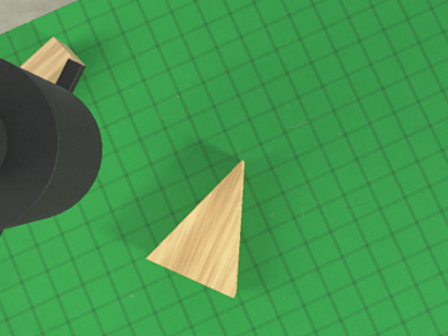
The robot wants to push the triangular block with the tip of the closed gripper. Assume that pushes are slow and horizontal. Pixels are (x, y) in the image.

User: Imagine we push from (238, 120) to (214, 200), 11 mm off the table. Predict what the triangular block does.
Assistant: It slides, and turns clockwise by about 15° (seen from above).
